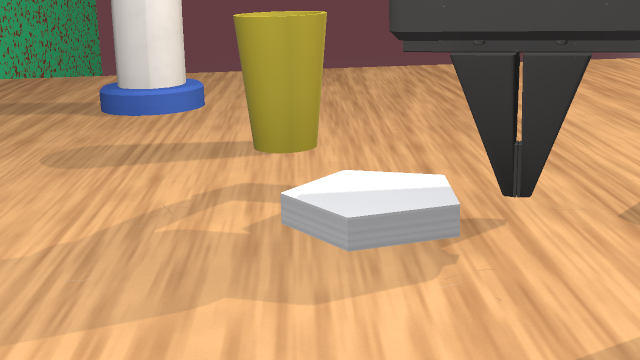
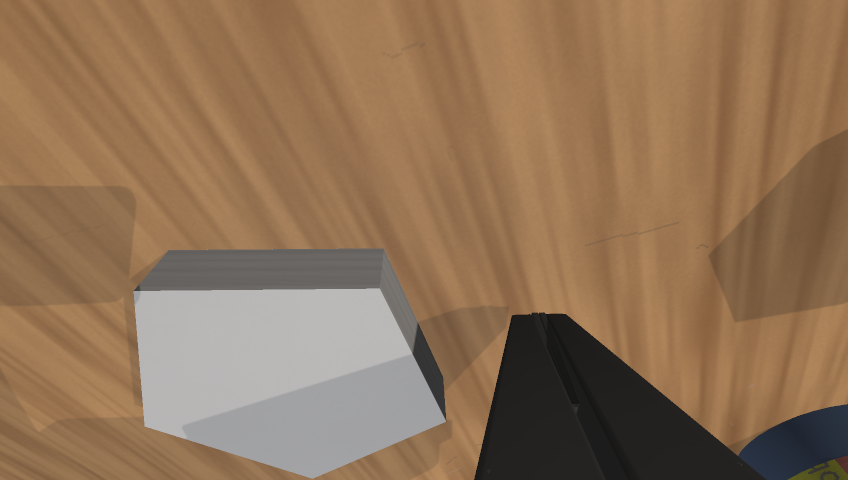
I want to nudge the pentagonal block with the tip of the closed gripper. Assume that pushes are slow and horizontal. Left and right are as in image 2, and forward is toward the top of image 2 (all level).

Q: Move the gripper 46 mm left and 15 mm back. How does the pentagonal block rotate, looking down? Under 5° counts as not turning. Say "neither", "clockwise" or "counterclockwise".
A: neither

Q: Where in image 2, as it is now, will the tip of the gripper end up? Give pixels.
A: (351, 368)

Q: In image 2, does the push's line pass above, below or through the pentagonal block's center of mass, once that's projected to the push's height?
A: Through it

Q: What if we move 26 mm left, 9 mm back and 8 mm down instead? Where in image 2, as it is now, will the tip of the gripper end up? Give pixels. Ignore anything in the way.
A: (429, 327)

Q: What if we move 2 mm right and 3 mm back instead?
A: (541, 331)

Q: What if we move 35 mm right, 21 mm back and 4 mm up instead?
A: (656, 388)

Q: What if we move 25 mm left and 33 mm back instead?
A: (430, 406)

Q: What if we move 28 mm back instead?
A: (520, 396)
